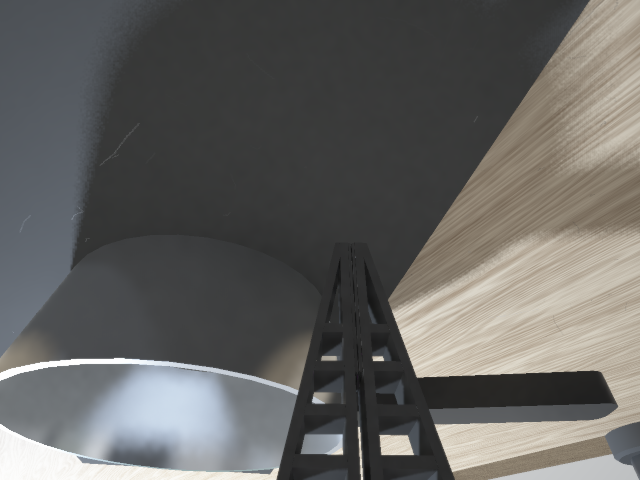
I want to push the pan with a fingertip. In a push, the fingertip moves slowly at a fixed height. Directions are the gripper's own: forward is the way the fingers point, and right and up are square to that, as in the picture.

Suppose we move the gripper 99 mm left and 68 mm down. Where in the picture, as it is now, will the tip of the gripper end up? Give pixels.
[117, 349]

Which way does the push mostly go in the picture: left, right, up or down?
left

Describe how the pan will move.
It slides, and turns counterclockwise by about 35° (seen from above).

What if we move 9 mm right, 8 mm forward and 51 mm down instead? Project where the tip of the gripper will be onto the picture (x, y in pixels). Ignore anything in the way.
[360, 318]

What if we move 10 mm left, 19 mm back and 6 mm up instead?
[317, 294]
